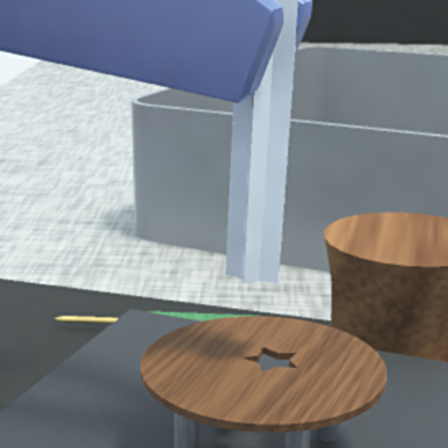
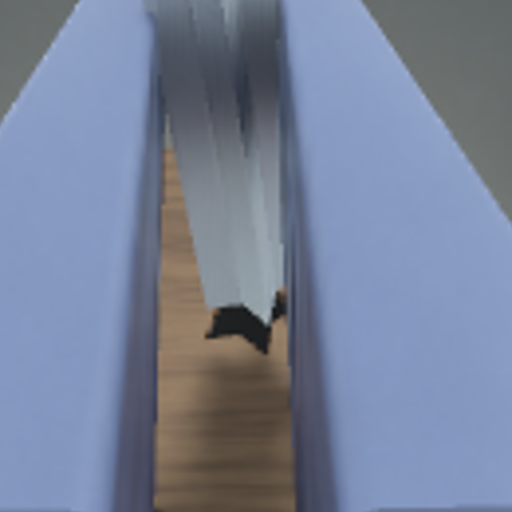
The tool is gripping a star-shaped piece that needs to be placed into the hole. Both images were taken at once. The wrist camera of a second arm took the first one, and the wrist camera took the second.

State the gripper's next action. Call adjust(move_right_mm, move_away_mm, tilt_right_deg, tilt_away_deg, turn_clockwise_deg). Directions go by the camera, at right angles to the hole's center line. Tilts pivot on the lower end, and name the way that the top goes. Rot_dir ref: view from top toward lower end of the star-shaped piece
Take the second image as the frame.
adjust(-0.3, 4.4, 4, 0, -2)
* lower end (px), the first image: (254, 276)
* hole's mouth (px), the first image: (272, 358)
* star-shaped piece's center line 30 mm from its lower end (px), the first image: (264, 116)
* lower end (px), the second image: (250, 275)
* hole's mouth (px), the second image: (247, 306)
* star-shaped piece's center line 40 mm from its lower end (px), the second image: (218, 70)
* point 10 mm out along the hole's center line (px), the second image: (247, 266)
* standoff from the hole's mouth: 17.0 mm
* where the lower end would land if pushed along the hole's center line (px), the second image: (249, 343)
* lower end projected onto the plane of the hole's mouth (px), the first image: (251, 355)
